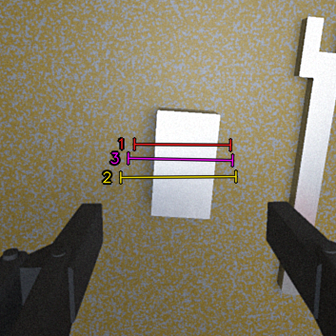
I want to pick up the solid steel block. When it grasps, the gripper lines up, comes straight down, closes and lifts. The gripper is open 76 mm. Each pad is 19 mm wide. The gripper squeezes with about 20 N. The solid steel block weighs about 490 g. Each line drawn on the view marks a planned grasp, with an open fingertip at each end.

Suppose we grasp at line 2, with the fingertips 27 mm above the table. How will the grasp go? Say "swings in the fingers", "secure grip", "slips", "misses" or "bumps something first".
misses
